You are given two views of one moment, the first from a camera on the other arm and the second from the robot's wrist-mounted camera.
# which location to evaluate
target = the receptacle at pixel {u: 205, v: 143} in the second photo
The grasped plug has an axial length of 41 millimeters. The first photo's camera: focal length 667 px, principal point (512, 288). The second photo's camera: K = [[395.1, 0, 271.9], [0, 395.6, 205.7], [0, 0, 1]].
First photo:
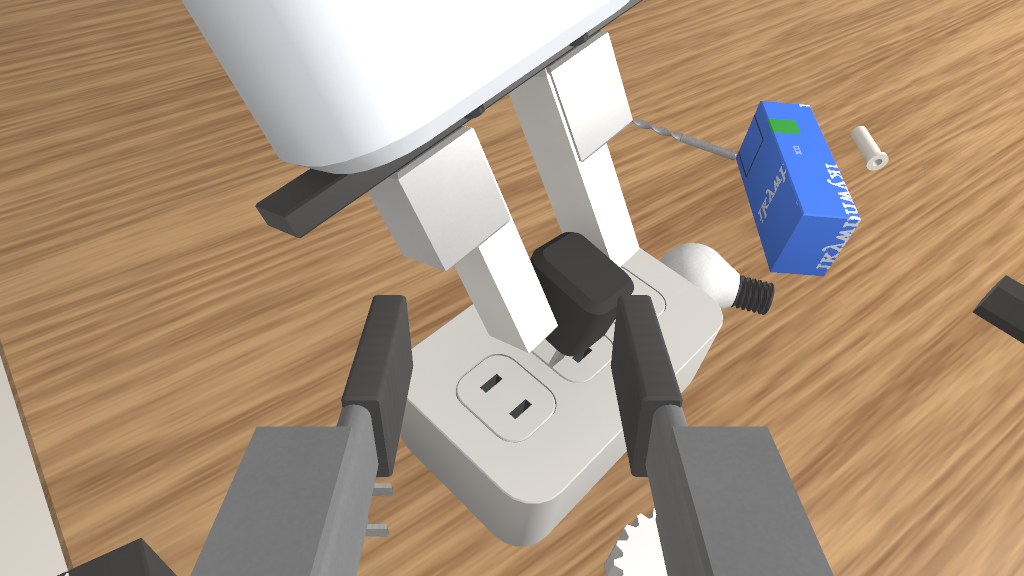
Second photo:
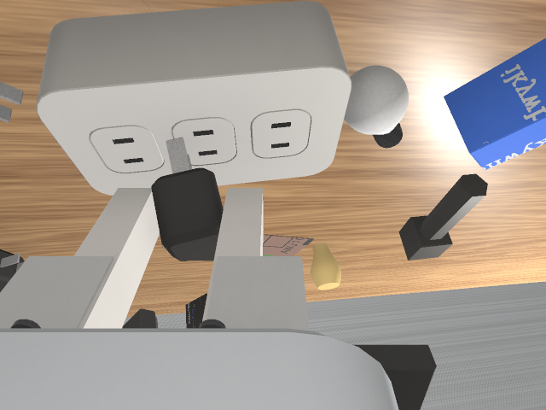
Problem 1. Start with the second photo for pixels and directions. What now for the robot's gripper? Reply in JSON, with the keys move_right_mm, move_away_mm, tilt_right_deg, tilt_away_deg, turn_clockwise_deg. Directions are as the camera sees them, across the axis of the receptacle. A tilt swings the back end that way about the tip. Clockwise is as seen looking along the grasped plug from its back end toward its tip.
{"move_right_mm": 10.7, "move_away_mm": 1.7, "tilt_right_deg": -9, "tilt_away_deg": -7, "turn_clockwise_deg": 0}
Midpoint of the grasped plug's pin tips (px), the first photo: (541, 348)
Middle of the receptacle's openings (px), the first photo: (567, 342)
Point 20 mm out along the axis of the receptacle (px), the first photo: (577, 305)
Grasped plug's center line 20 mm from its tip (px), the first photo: (561, 311)
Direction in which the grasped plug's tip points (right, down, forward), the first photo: [-0.28, 0.63, 0.73]
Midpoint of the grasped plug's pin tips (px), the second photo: (177, 147)
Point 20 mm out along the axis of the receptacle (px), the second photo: (208, 186)
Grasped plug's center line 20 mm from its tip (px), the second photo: (188, 194)
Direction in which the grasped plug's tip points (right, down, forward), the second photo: [-0.27, -0.90, 0.34]
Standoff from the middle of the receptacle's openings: 3 mm
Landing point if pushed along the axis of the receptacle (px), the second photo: (177, 141)
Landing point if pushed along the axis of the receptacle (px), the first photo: (540, 354)
